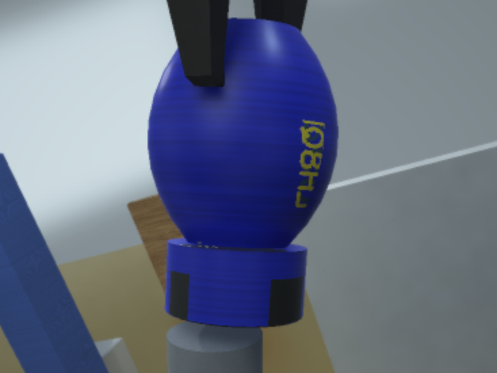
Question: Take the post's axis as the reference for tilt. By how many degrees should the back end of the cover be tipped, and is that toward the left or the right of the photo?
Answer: 3.7°, toward the left.
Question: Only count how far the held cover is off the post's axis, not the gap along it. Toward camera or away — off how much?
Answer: 1.8 mm away from the camera.
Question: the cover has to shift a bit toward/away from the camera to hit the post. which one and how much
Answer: toward, 1.8 mm
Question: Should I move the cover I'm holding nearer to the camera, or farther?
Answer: I should move it nearer.
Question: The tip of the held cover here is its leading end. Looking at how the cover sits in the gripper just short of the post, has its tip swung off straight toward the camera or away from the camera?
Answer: Its tip has swung 7.4° toward the camera.
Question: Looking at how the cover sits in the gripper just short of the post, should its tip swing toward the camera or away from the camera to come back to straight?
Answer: Its tip should swing 7.4° away from the camera.
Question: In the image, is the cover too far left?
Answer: No
